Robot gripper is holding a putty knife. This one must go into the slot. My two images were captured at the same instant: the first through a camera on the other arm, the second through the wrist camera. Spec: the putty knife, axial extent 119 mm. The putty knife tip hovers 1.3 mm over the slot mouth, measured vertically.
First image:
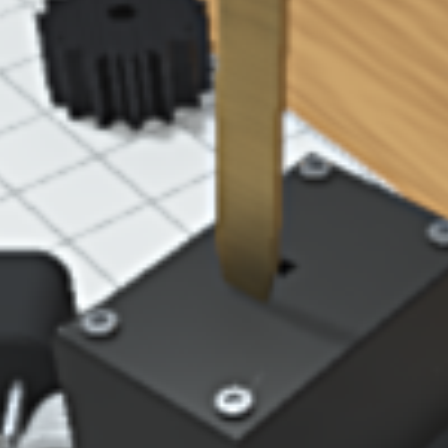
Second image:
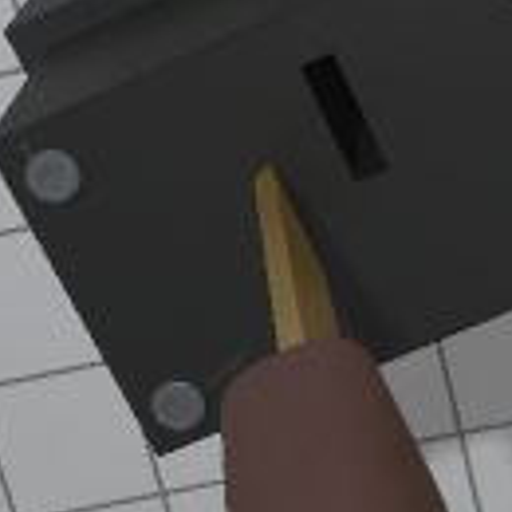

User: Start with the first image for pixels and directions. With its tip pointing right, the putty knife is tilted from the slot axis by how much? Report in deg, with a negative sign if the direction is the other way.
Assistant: -5
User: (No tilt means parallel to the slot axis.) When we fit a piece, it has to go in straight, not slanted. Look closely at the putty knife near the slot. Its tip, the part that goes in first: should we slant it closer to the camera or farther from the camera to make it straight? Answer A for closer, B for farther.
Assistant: B
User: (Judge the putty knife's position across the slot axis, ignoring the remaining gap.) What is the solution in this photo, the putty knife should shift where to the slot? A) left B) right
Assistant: B
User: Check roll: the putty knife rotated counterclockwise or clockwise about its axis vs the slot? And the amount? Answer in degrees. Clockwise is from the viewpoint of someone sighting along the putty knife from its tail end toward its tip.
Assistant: 0°
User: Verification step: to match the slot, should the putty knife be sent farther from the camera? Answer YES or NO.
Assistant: YES
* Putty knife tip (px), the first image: (245, 291)
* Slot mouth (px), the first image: (259, 254)
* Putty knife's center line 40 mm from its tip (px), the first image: (251, 59)
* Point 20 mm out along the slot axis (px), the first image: (251, 153)
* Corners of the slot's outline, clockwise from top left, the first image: (220, 243), (235, 232), (297, 265), (282, 277)
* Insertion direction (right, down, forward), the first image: [-0.01, 0.68, 0.74]
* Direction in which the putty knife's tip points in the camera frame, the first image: [-0.09, 0.75, 0.66]
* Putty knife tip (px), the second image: (285, 205)
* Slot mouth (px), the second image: (344, 118)
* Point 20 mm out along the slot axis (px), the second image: (339, 187)
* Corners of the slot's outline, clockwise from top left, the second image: (298, 66), (332, 51), (389, 168), (356, 183)
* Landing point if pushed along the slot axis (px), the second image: (285, 201)
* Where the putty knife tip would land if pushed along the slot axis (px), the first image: (246, 297)
